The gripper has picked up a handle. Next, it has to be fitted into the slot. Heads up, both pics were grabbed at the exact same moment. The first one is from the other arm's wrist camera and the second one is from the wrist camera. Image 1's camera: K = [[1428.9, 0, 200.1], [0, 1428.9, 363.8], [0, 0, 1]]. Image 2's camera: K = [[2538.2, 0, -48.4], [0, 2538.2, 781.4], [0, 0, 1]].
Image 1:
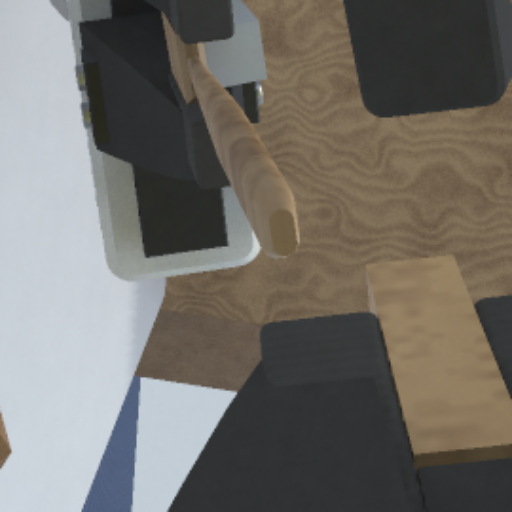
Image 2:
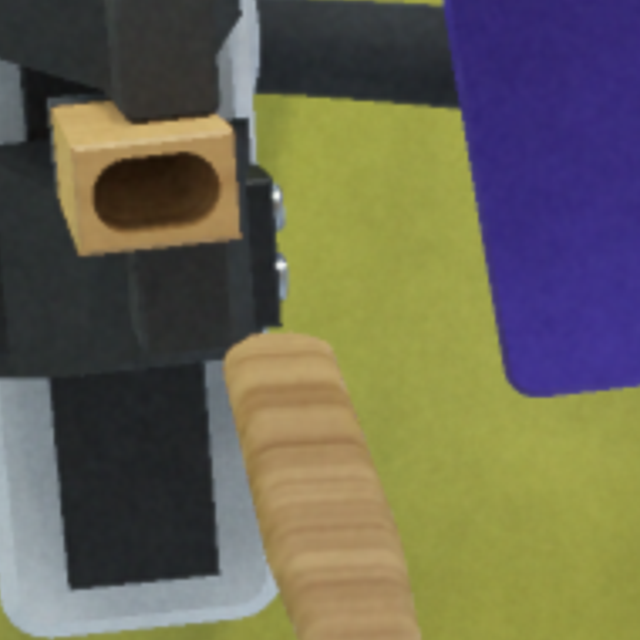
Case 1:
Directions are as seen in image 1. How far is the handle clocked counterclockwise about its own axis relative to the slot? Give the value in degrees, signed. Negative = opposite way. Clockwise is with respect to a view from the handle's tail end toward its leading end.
-2.2
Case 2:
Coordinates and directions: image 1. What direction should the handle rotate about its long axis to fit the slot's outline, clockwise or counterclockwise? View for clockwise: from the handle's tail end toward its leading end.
counterclockwise
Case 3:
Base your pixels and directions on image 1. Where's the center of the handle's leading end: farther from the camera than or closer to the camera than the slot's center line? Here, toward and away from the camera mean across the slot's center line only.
closer
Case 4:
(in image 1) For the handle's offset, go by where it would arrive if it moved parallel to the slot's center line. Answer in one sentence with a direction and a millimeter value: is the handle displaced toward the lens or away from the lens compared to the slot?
It is displaced 8.7 mm toward the lens.
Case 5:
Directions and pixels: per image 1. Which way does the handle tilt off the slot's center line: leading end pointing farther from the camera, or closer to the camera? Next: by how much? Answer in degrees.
1.5 degrees closer
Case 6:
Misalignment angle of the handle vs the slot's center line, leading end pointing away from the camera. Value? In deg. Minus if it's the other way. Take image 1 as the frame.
-1.5
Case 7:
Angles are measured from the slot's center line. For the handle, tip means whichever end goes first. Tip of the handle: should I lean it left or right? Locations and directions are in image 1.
Left.
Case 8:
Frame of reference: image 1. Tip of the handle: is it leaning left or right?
Right.
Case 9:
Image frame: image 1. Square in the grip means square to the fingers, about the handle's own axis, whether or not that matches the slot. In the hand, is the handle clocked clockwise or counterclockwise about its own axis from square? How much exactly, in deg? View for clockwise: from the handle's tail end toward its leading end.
3.3 degrees clockwise
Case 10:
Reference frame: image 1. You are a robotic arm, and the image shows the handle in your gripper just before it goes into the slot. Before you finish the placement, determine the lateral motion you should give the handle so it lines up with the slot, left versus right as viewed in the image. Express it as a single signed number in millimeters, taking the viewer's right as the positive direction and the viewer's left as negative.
+10.6 mm
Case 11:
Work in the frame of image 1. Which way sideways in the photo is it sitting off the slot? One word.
left
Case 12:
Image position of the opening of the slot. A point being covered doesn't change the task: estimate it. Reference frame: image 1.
[412, 316]
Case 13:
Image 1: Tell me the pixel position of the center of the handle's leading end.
[283, 232]
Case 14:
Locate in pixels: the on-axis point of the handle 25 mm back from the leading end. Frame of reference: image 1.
[247, 165]
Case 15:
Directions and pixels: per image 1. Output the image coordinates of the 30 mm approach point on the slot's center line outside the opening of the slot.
[379, 207]
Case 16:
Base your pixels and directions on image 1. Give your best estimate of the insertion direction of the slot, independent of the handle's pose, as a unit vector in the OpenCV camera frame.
[-0.01, 0.45, -0.89]
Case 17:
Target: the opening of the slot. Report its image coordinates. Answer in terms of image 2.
[156, 193]
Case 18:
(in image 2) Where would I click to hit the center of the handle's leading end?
[274, 349]
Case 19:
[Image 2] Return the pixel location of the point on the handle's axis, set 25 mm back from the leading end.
[308, 463]
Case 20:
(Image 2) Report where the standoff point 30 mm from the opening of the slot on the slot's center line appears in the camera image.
[192, 246]
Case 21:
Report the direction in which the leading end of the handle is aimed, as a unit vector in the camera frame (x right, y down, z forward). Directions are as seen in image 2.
[0.02, -0.45, 0.89]
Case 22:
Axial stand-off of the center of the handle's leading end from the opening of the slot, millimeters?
7.1 mm
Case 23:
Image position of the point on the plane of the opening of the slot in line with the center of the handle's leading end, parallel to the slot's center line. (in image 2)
[263, 333]
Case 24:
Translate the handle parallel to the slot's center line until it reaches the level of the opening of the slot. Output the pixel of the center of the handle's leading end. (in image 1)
[286, 260]
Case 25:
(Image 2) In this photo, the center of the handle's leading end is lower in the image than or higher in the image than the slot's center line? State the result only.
lower
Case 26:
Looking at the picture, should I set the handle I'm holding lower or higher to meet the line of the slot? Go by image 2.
higher
